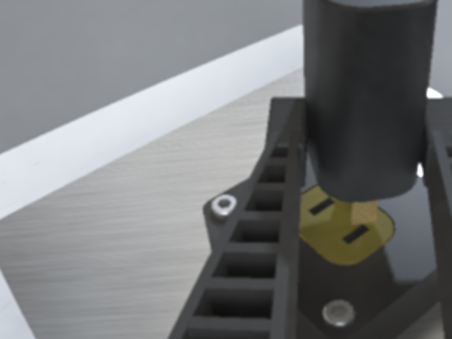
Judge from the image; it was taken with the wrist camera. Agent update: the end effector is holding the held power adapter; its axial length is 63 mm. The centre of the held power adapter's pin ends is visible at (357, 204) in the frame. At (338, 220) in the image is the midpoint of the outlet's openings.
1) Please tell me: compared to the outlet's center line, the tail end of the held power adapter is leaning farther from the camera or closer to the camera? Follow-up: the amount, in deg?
farther, 3 degrees

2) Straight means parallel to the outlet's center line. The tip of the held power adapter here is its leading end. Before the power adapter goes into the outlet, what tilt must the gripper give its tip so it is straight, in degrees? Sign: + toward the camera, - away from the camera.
-3°

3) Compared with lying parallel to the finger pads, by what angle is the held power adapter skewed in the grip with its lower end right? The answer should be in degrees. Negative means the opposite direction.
-1

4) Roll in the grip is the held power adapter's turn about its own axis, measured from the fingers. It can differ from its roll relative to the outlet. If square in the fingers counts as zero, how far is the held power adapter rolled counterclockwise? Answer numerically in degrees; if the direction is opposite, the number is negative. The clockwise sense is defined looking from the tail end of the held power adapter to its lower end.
+12

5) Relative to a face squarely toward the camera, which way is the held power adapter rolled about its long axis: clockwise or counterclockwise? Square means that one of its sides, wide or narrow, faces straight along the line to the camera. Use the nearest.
counterclockwise

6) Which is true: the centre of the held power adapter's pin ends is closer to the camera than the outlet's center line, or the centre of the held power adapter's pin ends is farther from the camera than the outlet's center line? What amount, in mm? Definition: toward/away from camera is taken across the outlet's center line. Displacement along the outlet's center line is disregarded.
farther, 5.0 mm

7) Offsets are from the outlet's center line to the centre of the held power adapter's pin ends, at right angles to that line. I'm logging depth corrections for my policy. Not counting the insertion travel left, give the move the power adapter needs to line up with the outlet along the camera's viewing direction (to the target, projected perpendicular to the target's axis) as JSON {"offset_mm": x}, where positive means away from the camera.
{"offset_mm": -5.0}

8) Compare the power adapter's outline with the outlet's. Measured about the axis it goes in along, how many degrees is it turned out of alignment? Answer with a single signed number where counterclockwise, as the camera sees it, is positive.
-30 degrees

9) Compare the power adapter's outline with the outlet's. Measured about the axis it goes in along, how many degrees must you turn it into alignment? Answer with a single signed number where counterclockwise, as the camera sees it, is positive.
+30 degrees
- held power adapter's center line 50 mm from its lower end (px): (365, 31)
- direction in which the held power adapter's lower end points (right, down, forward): [-0.01, 0.82, 0.58]

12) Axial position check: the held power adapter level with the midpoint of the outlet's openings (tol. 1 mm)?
yes
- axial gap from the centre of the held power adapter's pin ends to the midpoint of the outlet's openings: 0.5 mm
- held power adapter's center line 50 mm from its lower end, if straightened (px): (363, 36)
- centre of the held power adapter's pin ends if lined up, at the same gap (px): (338, 218)
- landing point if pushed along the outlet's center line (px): (357, 206)
